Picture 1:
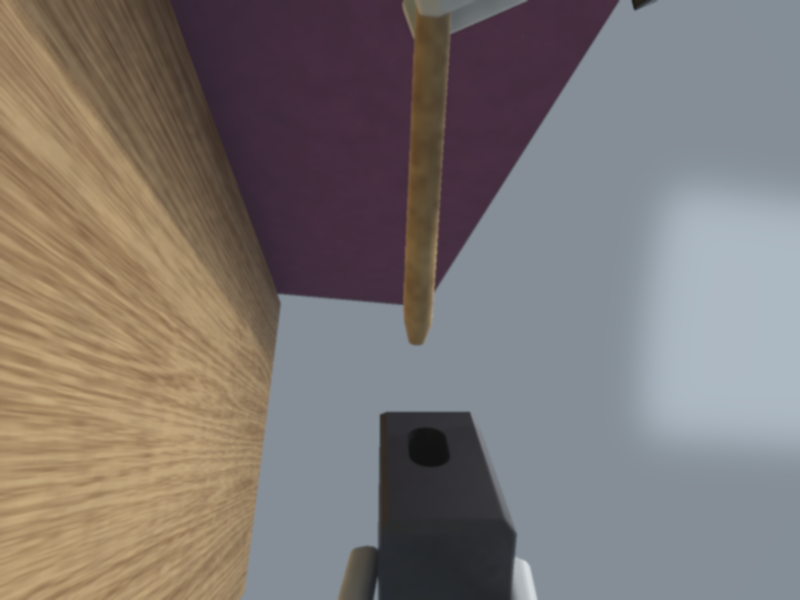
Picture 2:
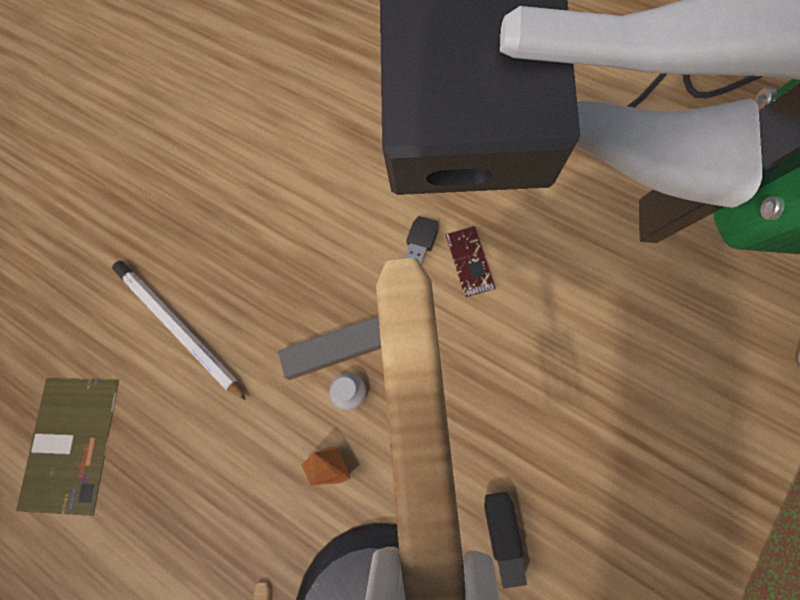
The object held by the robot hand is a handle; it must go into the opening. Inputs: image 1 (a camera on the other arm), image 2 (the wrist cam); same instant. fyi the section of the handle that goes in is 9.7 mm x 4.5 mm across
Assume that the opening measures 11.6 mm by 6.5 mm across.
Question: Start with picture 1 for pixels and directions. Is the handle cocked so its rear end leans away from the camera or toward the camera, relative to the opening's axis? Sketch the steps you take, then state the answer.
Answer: If it were straight, the handle would be seen about 69° from end-on
It's seen about 65° from end-on
Its rear end leans 69 - 65 = 4° toward the camera, so its leading end points away from the camera
Answer: toward
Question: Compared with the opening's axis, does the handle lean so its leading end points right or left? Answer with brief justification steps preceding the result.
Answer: Leading end at [415, 338]
30 mm back along its center line: [425, 157]
If it were straight, that would be at [419, 156]
The difference has a component of 5.6 px right
At about 6.56 px/mm, that's 5.6 / 6.56 = 0.9 mm
Its rear end leans asin(0.9 / 30) = 2° that way, so its leading end points left
Answer: left
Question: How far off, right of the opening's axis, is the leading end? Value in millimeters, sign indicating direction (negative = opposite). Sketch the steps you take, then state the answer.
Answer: Leading end at [415, 338], opening at [428, 445]
Gap along the axis ≈ 14.4 mm
Pushed straight in, it lands at [414, 413]
Its miss has a component of 14.6 px left
Scale that way ≈ 5.9 px/mm
Offset = 14.6 / 5.9 = 2.5 mm
Answer: -2.5
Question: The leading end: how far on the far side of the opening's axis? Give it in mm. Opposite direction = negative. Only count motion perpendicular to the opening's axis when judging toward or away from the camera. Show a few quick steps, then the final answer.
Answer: Picture 1: leading end at [415, 338], opening at [428, 445]
Picture 2: leading end at [401, 261], opening at [459, 177]
Let g be the gap along the axis, d the offset away from picture 1's camera, and s the offset to the right in picture 1
s ≈ -2.5 mm
In picture 1 it looks 17.7 mm out along the axis: 0.85 g + 0.53 d + 0.01 s = 17.7
In picture 2 it looks -10.6 mm across the axis (right is positive): -0.99 d + 0.15 s = -10.6
Solving: g = 14.4 mm, d = 10.3 mm
Answer: +10.3
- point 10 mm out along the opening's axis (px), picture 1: [429, 389]
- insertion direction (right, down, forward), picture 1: [-0.01, 0.96, 0.29]
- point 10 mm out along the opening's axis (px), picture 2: [461, 231]
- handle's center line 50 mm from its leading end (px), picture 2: [432, 571]
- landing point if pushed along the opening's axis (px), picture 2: [399, 184]
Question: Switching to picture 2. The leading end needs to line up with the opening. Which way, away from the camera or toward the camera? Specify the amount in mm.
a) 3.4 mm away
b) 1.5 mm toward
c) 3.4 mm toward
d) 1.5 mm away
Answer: b
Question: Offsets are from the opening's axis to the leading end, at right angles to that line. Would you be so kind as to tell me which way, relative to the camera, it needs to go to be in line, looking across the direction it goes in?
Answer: Toward the camera
